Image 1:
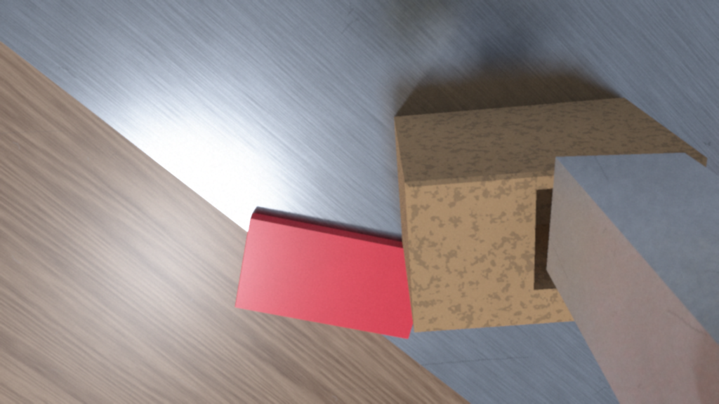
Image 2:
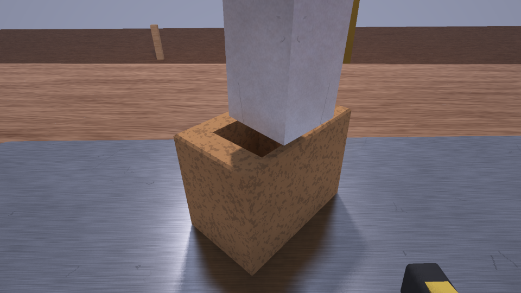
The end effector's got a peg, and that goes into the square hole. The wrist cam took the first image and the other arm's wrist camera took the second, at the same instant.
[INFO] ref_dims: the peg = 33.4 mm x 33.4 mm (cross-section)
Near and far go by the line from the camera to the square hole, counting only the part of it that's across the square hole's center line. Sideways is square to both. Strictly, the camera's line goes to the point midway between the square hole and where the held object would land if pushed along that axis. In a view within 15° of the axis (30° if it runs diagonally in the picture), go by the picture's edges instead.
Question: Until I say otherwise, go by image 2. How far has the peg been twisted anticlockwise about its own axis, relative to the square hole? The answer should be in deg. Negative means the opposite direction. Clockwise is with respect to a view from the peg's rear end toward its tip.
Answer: -3
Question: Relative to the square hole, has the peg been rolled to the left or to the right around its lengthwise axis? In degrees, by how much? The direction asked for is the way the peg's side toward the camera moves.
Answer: 3° left
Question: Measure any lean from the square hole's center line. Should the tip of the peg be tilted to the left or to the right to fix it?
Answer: The tip should be tilted to the right.
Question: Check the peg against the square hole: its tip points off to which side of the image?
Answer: Left
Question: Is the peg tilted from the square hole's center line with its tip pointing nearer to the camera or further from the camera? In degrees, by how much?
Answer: 1° further
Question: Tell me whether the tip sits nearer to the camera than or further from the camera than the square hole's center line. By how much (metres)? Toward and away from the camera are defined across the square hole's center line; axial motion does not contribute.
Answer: 0.010 m nearer
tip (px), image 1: [612, 213]
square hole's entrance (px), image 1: [592, 237]
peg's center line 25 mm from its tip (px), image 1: [650, 255]
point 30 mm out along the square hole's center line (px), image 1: [630, 292]
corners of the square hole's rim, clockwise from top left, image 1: [536, 189], [656, 180], [645, 282], [533, 290]
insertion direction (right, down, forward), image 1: [0.00, -0.41, 0.91]
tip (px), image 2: [281, 116]
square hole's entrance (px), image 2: [259, 130]
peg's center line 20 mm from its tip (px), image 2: [283, 73]
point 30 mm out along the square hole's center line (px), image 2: [258, 72]
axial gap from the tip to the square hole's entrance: 0.013 m
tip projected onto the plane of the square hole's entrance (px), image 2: [280, 140]
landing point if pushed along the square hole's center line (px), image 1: [597, 194]
